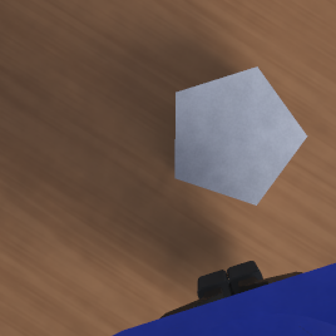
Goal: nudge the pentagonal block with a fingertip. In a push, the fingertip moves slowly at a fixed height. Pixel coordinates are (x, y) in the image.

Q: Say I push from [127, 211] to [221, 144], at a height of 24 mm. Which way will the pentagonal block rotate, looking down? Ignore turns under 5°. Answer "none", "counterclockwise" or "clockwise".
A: none
